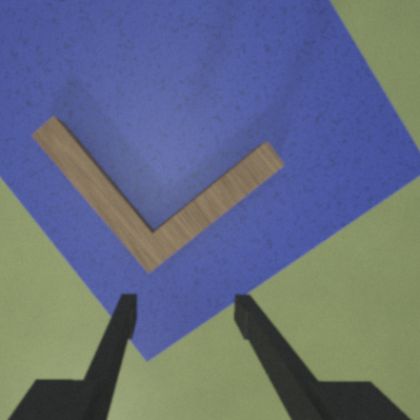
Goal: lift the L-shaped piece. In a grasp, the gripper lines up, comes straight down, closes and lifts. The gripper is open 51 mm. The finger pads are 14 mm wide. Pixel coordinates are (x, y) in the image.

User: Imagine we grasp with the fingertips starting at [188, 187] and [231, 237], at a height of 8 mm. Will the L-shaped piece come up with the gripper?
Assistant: Yes.
